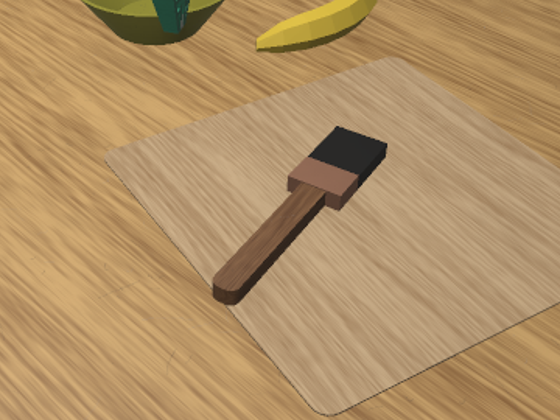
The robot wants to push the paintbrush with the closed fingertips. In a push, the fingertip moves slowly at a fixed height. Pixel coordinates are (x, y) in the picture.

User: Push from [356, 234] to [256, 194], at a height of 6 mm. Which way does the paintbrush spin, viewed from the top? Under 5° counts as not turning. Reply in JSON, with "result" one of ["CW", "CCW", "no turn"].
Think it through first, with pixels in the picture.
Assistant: In the picture, it goes mostly left.
The center of mass is at [309, 197].
The push's line passes below the center of mass.
Pushing left, below the center of mass, turns it clockwise.
Answer: {"result": "CW"}
